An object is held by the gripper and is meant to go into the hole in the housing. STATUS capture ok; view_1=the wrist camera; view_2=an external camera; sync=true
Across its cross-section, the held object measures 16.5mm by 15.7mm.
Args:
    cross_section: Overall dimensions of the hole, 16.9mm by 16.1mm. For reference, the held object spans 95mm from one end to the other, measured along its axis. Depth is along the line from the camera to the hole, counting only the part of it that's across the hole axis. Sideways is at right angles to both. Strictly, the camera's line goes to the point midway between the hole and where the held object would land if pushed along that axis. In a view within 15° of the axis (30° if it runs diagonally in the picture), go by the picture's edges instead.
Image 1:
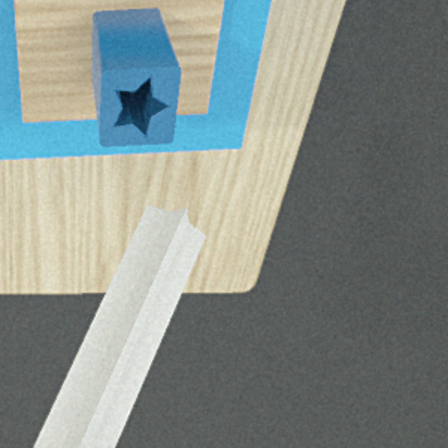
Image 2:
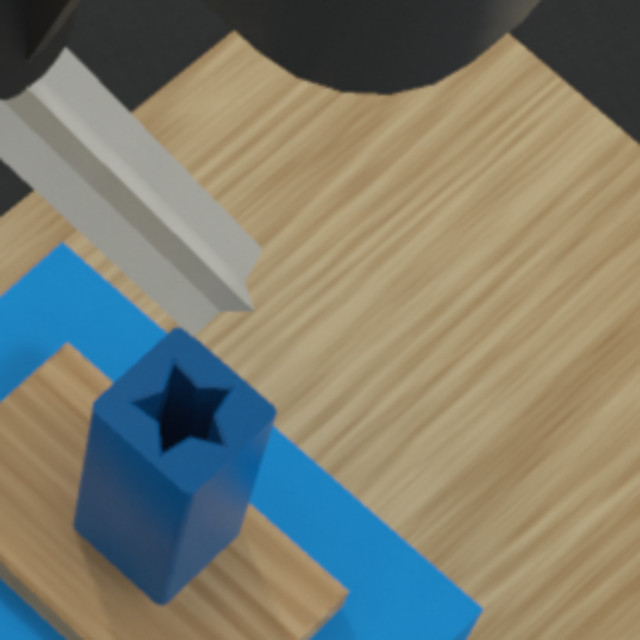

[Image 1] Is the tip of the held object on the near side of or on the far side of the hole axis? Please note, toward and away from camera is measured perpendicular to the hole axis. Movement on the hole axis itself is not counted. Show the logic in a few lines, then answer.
Image 1: tip at (174, 223), hole at (138, 108)
Image 2: tip at (218, 287), hole at (184, 409)
Let g be the gap along the axis, d the offset away from image 1's camera, and s the offset to the right in image 1
s ≈ 2.2 mm
In image 1 it looks 27.4 mm out along the axis: 0.41 g + 0.91 d - 0.01 s = 27.4
In image 2 it looks 18.6 mm out along the axis: 0.44 g - 0.87 d - 0.21 s = 18.6
Solving: g = 54.4 mm, d = 5.6 mm
=> Far side

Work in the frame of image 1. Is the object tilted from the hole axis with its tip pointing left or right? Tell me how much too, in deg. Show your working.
Tip at (174, 223)
50 mm back along its center line: (96, 395)
If it were straight, that would be at (207, 363)
The difference has a component of 120.6 px left
At about 4.71 px/mm, that's 120.6 / 4.71 = 25.6 mm
Its back end leans asin(25.6 / 50) = 31° that way, so its tip points right
=> Right, 31°

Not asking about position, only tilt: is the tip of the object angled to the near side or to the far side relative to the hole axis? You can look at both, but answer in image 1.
Near side

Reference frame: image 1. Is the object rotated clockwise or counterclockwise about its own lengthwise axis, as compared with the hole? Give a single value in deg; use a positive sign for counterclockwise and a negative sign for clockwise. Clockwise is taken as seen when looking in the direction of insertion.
-1
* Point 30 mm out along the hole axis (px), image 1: (149, 157)
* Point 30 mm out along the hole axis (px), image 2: (203, 327)
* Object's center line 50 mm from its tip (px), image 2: (49, 122)
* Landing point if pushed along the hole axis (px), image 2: (181, 442)
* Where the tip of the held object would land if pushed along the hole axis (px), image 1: (150, 124)

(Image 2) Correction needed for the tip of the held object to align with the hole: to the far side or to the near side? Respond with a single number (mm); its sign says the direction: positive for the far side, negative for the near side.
6.1

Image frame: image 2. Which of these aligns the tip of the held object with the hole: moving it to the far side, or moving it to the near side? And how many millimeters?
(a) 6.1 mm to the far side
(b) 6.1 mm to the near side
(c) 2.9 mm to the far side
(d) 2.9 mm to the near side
a
